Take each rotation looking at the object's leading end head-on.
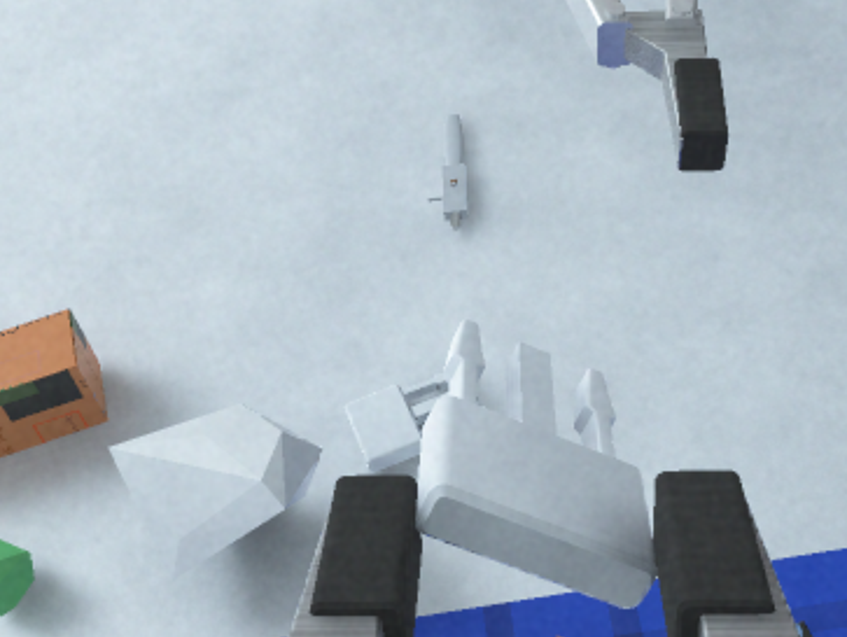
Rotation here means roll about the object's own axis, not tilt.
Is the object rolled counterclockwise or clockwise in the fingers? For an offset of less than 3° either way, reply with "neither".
Counterclockwise
